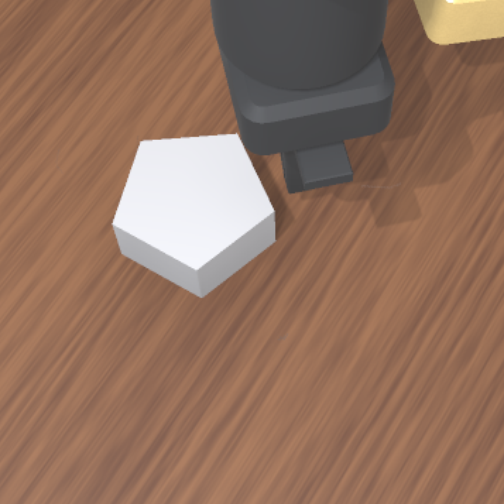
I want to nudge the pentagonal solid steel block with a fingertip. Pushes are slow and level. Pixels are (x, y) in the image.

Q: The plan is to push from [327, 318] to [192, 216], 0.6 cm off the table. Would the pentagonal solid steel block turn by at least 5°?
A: No
